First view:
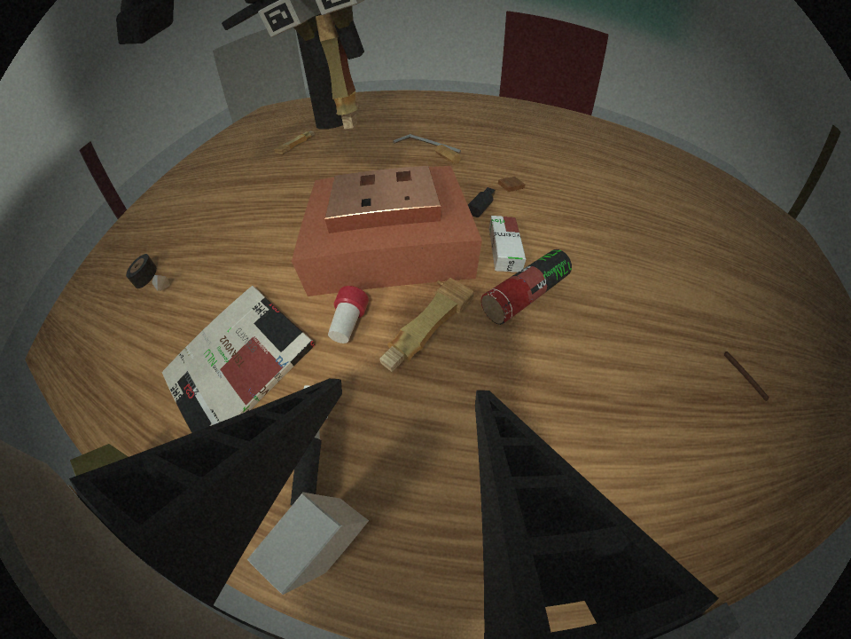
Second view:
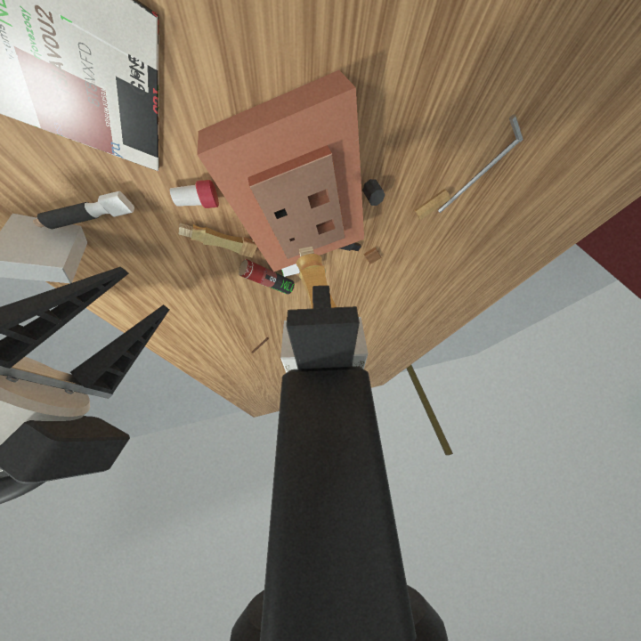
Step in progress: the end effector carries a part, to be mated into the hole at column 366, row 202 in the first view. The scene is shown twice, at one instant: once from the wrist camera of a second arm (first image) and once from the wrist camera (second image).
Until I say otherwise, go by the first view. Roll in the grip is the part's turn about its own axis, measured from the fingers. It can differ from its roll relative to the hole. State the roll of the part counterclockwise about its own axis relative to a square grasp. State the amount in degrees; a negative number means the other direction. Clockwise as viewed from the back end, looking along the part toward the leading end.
+1
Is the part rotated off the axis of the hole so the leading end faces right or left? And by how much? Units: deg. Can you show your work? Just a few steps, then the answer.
Leading end at (350, 126)
50 mm back along its center line: (335, 46)
If it were straight, that would be at (340, 45)
The difference has a component of 5.4 px left
At about 1.95 px/mm, that's 5.4 / 1.95 = 2.8 mm
Its back end leans asin(2.8 / 50) = 3° that way, so its leading end points right
Answer: right, 3°
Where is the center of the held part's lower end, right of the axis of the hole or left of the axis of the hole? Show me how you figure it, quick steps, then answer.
Leading end at (350, 126), hole at (366, 202)
Gap along the axis ≈ 49.4 mm
Pushed straight in, it lands at (361, 194)
Its miss has a component of 3.2 px left
Scale that way ≈ 1.53 px/mm
Offset = 3.2 / 1.53 = 2.1 mm
Answer: left
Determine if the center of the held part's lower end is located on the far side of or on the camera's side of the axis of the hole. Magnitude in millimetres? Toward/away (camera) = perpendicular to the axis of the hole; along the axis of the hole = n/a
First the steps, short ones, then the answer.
The first view: leading end at (350, 126), hole at (366, 202)
The second view: leading end at (305, 250), hole at (280, 213)
Let g be the gap along the axis, d the offset away from the first view's camera, and s the offset to the right in the first view
s ≈ -2.1 mm
In the first view it looks 47.7 mm out along the axis: 0.85 g + 0.53 d = 47.7
In the second view it looks 9.8 mm across the axis (right is positive): 0.96 d + 0.27 s = 9.8
Solving: g = 49.4 mm, d = 10.8 mm
Answer: far side, 10.8 mm
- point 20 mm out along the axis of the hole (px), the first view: (361, 175)
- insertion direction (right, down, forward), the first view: [0.01, 0.58, 0.82]
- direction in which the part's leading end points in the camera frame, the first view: [0.07, 0.57, 0.82]
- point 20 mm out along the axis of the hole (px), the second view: (285, 230)
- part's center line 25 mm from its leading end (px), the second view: (314, 279)
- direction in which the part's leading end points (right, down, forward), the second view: [-0.23, -0.82, 0.52]
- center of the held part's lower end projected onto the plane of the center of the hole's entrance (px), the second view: (292, 205)
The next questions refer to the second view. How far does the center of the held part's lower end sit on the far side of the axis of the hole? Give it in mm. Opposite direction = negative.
-4.5
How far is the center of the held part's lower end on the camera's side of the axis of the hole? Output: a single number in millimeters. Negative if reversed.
+4.5
